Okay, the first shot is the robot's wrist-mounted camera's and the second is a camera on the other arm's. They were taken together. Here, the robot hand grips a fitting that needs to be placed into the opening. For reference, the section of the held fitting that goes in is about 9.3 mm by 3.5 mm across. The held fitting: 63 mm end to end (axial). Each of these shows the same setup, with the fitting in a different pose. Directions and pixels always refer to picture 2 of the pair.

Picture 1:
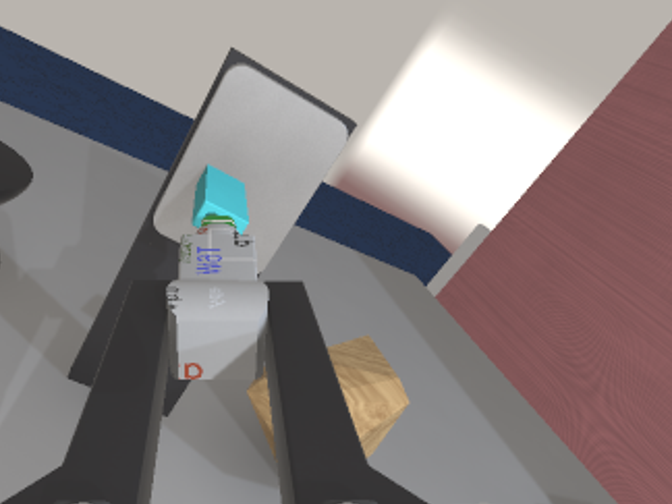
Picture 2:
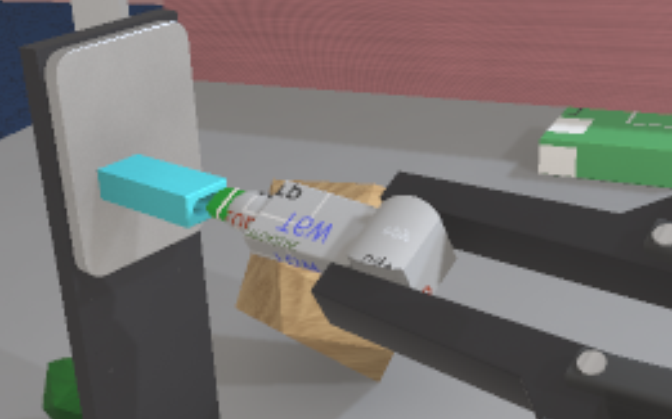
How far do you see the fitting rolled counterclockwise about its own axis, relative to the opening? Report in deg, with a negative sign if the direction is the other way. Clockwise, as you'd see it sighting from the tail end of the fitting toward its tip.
28

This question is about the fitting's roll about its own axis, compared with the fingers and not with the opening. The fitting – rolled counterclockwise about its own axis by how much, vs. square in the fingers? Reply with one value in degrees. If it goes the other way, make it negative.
0

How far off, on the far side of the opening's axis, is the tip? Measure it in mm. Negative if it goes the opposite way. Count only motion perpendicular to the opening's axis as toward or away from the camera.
-3.3

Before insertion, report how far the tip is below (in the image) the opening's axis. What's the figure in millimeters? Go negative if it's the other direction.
-1.2
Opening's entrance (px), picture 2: (208, 203)
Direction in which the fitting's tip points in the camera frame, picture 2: [-0.69, -0.22, 0.69]

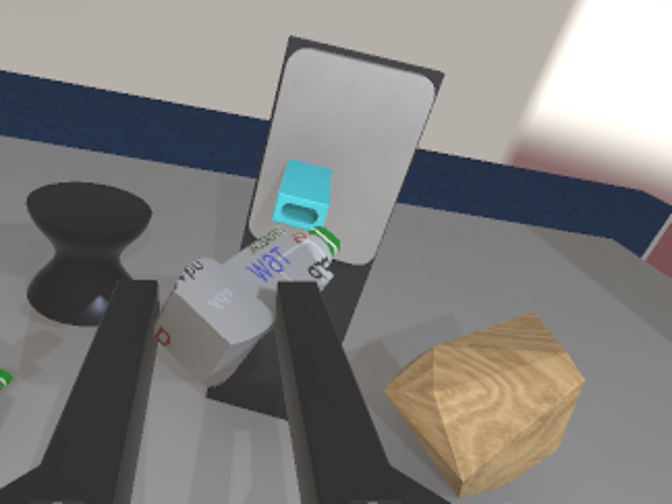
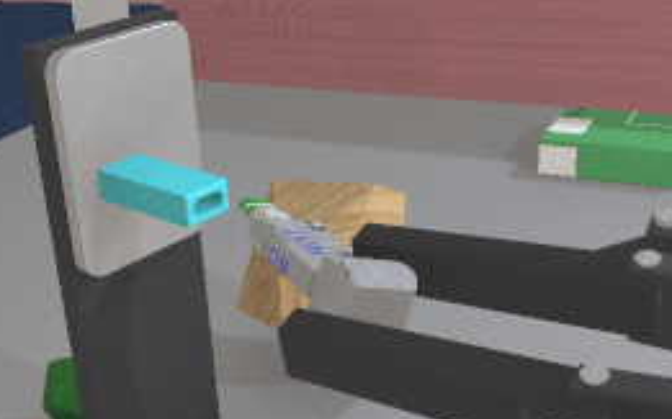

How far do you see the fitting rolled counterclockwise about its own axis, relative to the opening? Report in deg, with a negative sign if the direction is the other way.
-18

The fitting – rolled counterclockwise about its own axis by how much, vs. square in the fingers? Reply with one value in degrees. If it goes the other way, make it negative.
-29

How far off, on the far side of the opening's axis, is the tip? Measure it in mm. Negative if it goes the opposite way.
9.0

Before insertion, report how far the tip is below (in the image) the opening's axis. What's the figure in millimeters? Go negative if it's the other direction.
-3.2
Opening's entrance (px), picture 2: (208, 203)
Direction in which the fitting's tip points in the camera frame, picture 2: [-0.35, -0.38, 0.86]

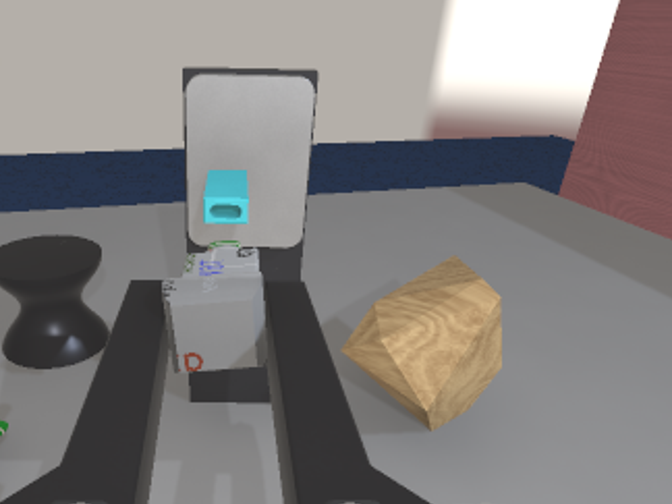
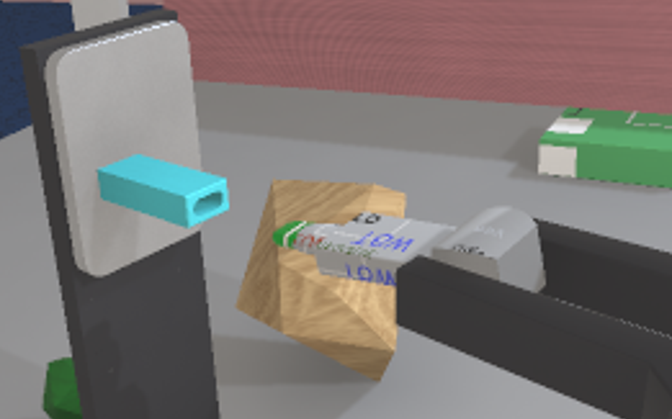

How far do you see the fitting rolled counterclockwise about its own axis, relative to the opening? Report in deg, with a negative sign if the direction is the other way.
7

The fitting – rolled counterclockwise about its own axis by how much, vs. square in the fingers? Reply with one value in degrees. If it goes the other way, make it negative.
6

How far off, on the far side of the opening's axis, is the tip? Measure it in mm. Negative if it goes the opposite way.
1.0

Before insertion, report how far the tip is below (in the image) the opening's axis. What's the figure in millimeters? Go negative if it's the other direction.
1.3
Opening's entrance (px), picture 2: (208, 203)
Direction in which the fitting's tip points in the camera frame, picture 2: [-0.66, -0.11, 0.74]

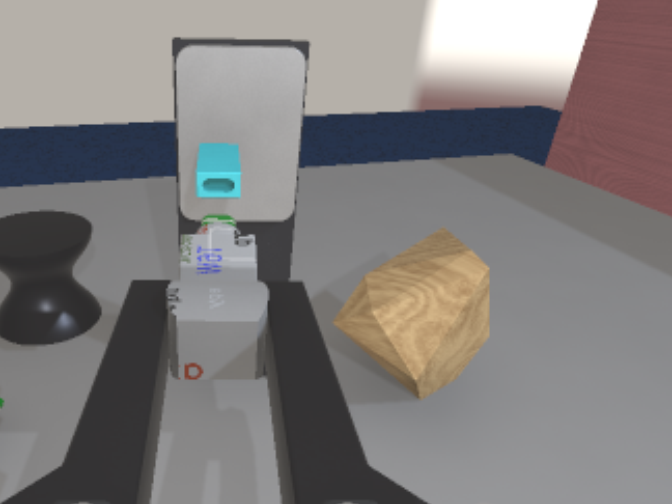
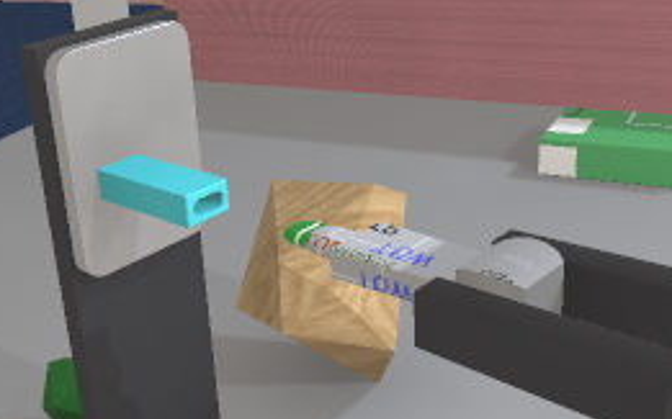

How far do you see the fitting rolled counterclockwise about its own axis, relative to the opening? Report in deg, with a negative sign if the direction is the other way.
0

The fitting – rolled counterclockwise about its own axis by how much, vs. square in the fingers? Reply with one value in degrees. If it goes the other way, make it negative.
0

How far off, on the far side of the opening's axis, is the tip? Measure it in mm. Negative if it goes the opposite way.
0.0

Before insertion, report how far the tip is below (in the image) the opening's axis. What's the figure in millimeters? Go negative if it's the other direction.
0.0
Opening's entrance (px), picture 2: (208, 203)
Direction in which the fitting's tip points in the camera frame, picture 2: [-0.69, -0.22, 0.69]

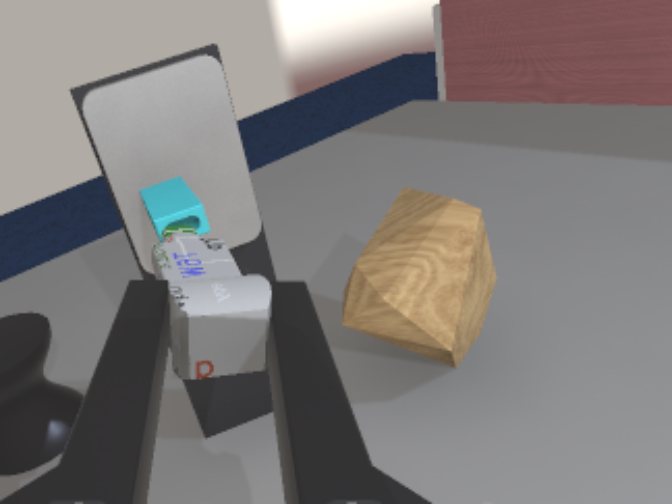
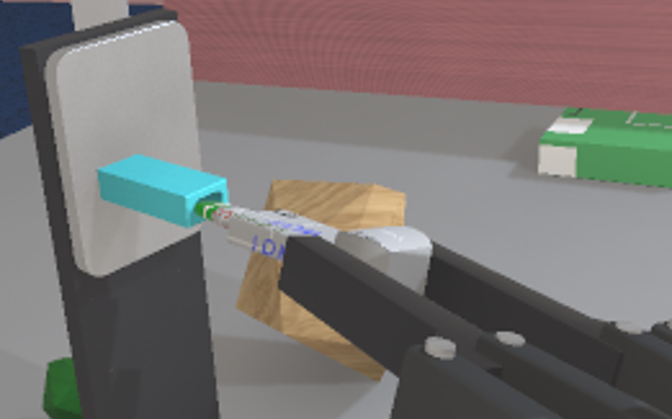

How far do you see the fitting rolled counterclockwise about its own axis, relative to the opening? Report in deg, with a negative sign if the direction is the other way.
-16

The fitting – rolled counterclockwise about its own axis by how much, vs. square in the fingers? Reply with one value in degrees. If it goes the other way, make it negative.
0

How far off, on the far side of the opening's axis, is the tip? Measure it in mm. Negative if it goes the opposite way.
-1.3

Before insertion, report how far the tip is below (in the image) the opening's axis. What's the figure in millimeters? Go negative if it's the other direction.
1.2
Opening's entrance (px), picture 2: (208, 203)
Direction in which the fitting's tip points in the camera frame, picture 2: [-0.66, -0.25, 0.71]

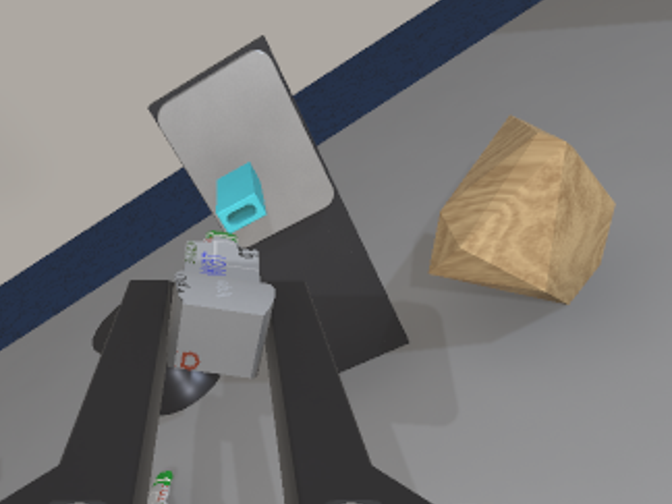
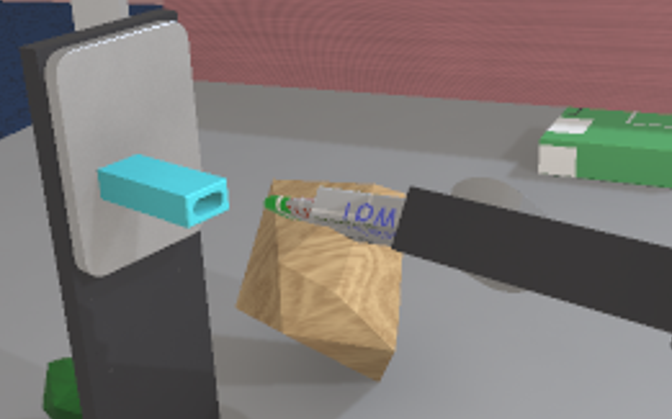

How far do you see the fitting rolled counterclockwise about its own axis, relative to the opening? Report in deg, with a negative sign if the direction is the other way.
-39

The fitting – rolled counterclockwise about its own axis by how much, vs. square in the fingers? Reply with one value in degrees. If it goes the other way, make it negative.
-8

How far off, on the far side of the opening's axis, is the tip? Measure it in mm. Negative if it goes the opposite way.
-6.7

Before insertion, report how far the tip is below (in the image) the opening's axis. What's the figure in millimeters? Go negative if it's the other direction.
-3.9
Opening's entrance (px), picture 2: (208, 203)
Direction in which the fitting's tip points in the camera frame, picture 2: [-0.70, -0.11, 0.70]
